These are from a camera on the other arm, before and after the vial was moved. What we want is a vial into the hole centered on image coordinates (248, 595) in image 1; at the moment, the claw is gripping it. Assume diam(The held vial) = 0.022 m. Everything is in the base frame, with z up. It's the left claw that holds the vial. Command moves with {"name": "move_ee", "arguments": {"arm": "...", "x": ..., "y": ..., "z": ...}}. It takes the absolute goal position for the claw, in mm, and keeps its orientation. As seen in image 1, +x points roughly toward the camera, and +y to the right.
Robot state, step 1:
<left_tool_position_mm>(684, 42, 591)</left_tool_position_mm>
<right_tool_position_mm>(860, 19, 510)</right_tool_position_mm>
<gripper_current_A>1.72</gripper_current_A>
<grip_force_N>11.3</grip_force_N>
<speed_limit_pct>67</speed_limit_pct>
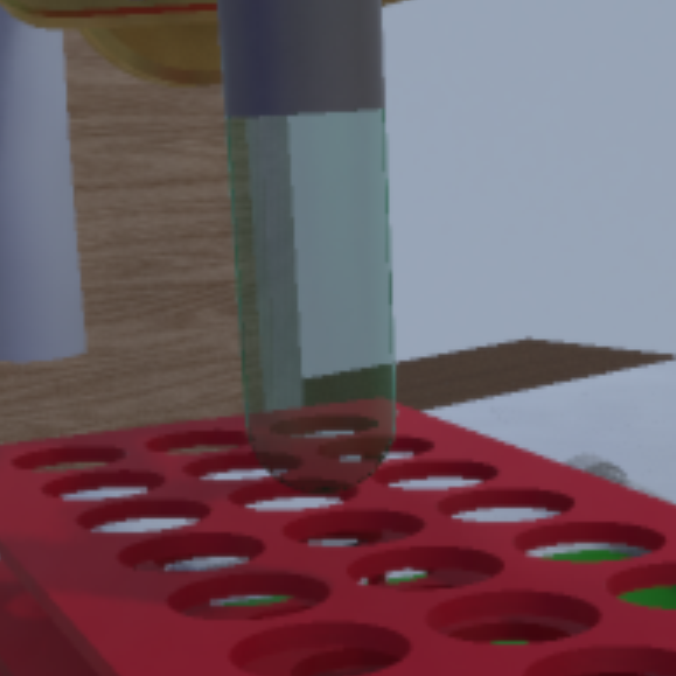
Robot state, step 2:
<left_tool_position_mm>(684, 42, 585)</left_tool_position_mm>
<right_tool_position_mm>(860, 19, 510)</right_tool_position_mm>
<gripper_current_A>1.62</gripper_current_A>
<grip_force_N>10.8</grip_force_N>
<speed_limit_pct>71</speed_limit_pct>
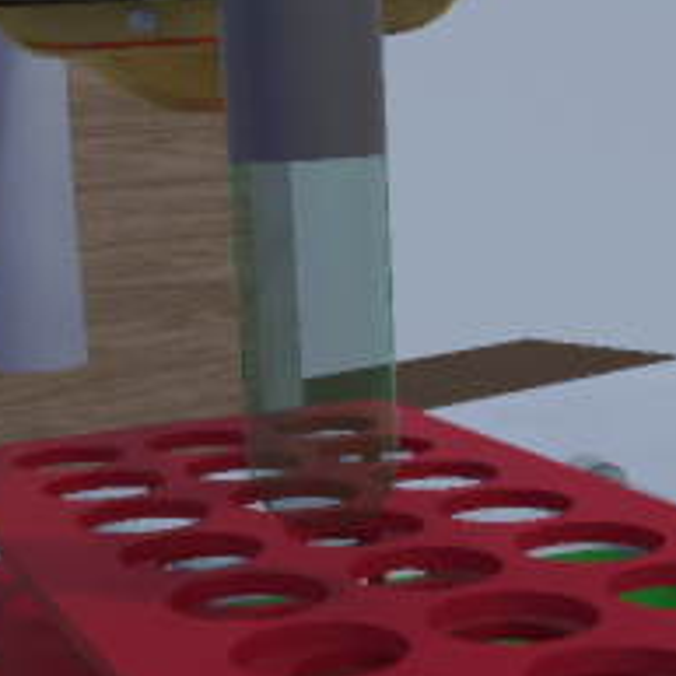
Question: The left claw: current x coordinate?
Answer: 684
